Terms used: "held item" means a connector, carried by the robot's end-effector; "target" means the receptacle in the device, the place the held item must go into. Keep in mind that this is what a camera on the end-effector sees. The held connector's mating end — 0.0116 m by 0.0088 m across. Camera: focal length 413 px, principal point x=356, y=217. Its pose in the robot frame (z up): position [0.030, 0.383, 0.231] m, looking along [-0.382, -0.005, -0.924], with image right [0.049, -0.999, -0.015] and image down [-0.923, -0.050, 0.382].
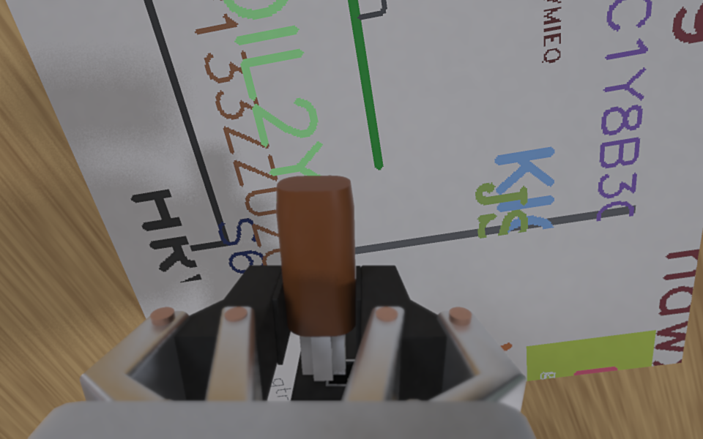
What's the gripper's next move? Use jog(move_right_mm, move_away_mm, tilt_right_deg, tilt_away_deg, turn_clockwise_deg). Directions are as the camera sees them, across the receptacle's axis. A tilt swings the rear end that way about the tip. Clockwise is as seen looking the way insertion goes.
jog(4.0, 2.8, 1, 1, 1)
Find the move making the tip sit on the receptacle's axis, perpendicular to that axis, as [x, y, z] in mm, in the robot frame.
[0.2, -3.7, -3.2]
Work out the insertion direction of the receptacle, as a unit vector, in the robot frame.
[-1.00, -0.06, 0.00]
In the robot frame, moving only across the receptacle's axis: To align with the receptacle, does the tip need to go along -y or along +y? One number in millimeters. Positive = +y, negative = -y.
-3.7
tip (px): x=324, y=366
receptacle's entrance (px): x=339, y=369
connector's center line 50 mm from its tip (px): x=315, y=200
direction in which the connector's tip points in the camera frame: [0.02, 0.92, 0.40]
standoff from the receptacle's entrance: 4.0 mm
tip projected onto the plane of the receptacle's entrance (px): x=325, y=377
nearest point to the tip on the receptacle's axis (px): x=338, y=358
